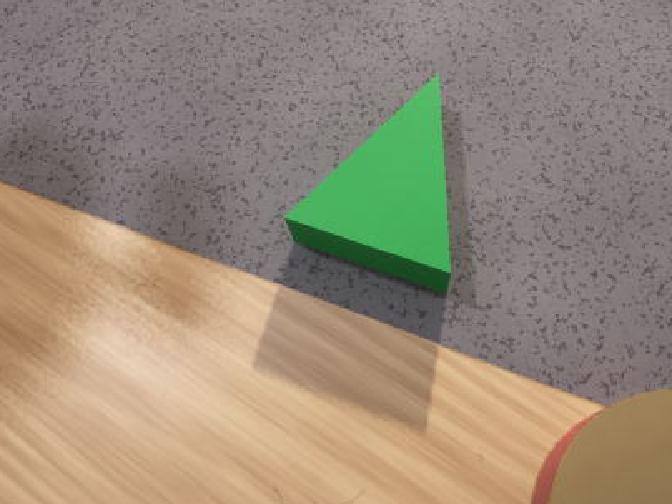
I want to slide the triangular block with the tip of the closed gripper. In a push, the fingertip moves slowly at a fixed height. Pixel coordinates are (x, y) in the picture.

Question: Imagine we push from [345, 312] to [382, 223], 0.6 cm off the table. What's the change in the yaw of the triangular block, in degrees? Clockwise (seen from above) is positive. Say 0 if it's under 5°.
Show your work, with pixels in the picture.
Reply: In the picture, it goes mostly up.
The center of mass is at [393, 194]. Projected to the push's height, it's at [393, 201].
The push's line passes through the center of mass.
Pushing up, through the center of mass, slides it with almost no turn.
Answer: 0
